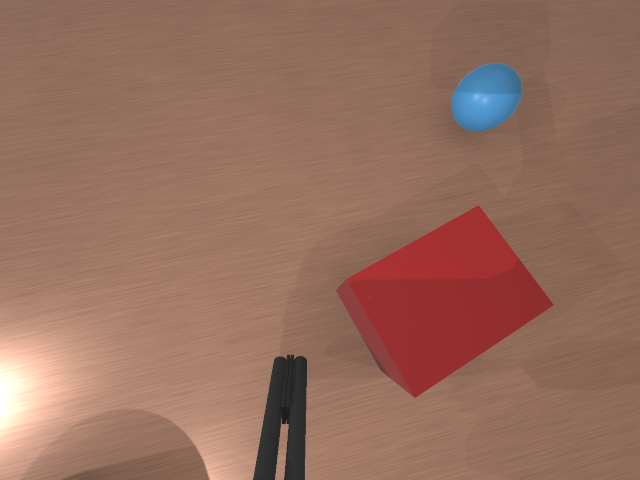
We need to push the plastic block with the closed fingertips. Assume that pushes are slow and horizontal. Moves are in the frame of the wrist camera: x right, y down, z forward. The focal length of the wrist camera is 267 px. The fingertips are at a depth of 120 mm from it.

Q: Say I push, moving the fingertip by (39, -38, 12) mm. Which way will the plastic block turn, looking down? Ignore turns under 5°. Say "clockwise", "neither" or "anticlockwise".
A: clockwise

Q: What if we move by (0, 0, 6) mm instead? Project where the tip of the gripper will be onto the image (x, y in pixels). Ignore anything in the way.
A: (292, 356)

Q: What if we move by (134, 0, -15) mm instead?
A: (625, 380)

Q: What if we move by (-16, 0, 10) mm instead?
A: (260, 352)

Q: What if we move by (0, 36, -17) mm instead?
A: (285, 476)
